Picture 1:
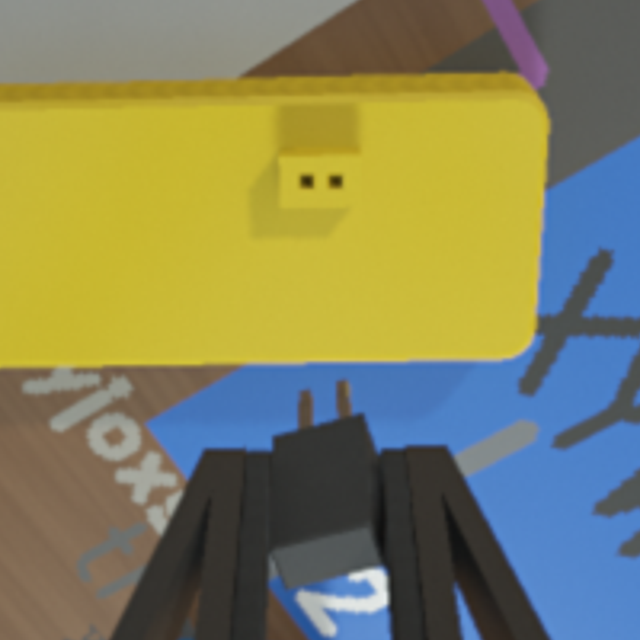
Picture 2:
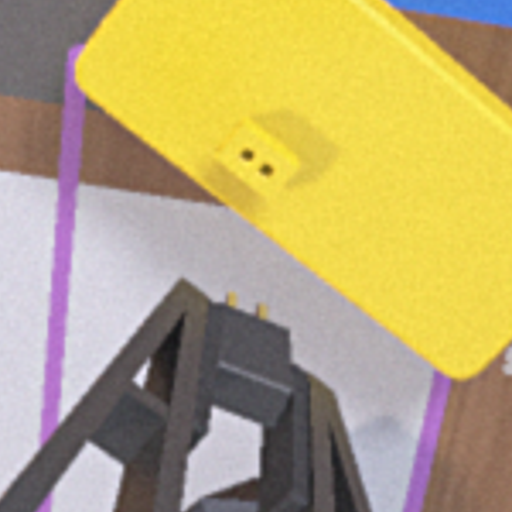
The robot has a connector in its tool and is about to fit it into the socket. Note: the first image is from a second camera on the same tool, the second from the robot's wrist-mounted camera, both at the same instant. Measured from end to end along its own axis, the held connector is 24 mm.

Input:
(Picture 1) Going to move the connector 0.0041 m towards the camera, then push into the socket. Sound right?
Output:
No. Tilt the connector's back end 6° towards the camera, pivoting on its tip. Roll it 16° clockwise, as seen from its back end. Then make that move, and slide it straight in.
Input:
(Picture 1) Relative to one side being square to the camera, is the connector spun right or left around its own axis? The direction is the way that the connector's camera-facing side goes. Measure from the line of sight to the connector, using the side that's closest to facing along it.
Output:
Left
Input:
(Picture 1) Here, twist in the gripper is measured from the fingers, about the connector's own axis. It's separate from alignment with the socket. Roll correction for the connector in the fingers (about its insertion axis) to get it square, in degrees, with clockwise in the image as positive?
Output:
16°
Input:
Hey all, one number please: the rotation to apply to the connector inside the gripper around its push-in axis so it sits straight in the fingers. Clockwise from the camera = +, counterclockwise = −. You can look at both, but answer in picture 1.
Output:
16°
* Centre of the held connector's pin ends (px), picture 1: [324, 389]
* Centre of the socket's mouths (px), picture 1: [320, 182]
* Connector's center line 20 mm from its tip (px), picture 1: [326, 524]
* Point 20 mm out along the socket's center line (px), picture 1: [320, 234]
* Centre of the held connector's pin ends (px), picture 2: [246, 302]
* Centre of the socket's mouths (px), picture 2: [256, 163]
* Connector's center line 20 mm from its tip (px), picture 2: [244, 377]
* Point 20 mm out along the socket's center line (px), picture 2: [246, 218]
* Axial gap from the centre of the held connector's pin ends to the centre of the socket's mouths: 0.0511 m
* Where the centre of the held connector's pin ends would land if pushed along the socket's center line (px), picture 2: [273, 141]
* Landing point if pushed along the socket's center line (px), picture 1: [322, 214]
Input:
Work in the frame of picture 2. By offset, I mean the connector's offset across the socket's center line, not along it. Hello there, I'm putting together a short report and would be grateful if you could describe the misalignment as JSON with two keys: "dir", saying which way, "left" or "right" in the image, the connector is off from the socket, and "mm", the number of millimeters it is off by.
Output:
{"dir": "right", "mm": 1.8}
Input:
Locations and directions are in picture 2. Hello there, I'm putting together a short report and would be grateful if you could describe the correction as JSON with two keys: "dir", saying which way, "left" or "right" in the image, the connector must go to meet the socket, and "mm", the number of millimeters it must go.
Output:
{"dir": "left", "mm": 1.8}
